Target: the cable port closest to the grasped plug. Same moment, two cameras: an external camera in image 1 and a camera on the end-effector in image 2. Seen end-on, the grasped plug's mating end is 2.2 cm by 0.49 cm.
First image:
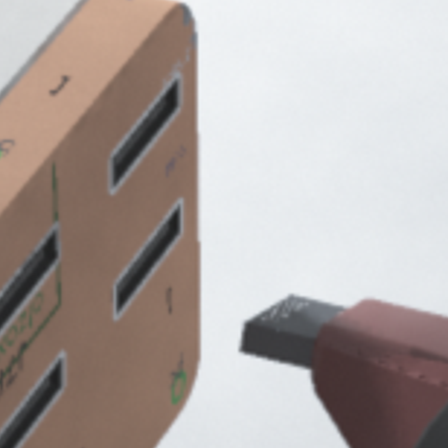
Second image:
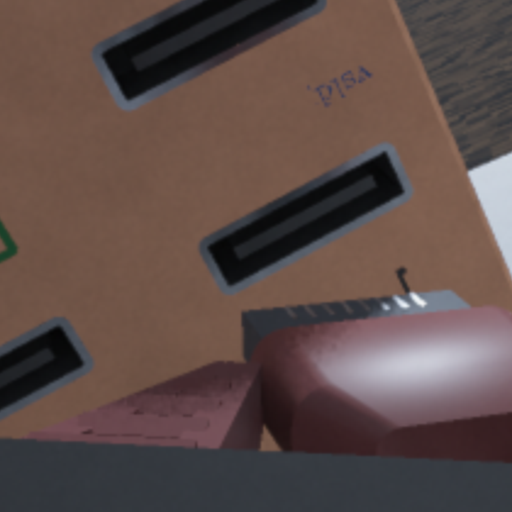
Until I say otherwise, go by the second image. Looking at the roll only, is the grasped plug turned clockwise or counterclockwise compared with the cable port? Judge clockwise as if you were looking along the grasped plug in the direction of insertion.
clockwise

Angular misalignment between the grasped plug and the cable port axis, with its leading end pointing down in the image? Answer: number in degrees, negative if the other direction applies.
1

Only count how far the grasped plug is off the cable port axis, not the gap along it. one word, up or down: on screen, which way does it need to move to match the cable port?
up

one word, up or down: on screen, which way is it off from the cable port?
down

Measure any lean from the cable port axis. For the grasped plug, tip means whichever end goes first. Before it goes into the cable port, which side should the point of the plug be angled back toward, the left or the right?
It should be angled back toward the right.

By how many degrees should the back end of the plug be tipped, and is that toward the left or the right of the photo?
3°, toward the left.

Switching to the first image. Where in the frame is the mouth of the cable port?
(148, 258)

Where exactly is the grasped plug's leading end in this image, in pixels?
(264, 322)

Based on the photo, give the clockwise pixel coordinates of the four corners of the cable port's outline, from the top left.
(180, 202), (180, 231), (116, 316), (115, 286)

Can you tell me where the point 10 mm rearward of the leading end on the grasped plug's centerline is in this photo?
(327, 337)

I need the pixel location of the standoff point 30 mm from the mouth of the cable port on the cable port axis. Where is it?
(330, 308)

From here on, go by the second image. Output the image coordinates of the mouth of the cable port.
(307, 219)

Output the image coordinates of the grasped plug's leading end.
(348, 322)

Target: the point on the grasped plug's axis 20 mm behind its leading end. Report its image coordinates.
(418, 396)

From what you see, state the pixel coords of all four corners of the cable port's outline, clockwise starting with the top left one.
(205, 246), (386, 150), (405, 192), (228, 287)

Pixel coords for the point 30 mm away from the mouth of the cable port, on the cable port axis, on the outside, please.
(384, 312)

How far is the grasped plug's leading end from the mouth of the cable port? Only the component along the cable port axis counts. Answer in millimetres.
20.5 mm

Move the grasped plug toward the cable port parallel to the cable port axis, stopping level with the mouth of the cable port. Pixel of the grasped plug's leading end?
(299, 258)

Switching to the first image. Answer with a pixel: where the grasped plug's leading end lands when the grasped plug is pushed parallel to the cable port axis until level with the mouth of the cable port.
(141, 288)

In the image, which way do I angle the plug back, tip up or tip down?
Tip up

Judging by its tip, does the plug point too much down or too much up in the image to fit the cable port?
down
